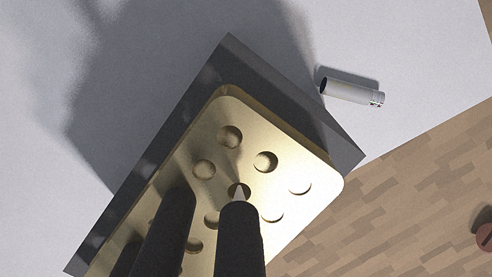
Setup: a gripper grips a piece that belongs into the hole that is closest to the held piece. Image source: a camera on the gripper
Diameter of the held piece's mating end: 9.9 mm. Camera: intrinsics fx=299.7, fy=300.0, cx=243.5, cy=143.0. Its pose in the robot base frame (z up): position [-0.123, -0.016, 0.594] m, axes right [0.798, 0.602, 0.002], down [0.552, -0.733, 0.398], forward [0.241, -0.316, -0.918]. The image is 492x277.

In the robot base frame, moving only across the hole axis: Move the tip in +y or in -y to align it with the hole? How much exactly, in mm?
3.0 mm -y

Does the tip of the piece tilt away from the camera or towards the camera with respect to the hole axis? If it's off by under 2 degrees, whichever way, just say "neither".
neither

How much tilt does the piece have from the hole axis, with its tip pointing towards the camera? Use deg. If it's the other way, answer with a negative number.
1

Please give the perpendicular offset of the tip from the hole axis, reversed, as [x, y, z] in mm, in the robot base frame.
[2.2, -3.0, 0.0]

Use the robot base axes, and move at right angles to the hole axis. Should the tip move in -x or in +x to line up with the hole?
+x

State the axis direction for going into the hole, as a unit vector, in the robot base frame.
[0.00, 0.00, -1.00]

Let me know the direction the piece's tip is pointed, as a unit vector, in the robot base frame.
[-0.01, 0.00, -1.00]

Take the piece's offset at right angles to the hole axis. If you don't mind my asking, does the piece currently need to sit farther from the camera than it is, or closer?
farther

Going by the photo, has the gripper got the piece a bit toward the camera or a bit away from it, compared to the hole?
A bit toward the camera, 3.7 mm.

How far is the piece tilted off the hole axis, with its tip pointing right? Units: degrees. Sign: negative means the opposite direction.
-1

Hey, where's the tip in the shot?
(239, 186)

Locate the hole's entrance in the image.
(239, 192)

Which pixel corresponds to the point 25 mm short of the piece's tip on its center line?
(239, 218)

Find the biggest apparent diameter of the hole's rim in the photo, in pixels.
24

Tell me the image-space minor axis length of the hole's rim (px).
20

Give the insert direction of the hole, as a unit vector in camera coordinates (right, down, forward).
[0.00, -0.40, 0.92]

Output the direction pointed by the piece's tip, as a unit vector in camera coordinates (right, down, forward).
[-0.01, -0.41, 0.91]

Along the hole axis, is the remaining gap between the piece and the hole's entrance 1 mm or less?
Yes

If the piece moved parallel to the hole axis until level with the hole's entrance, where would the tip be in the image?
(239, 186)
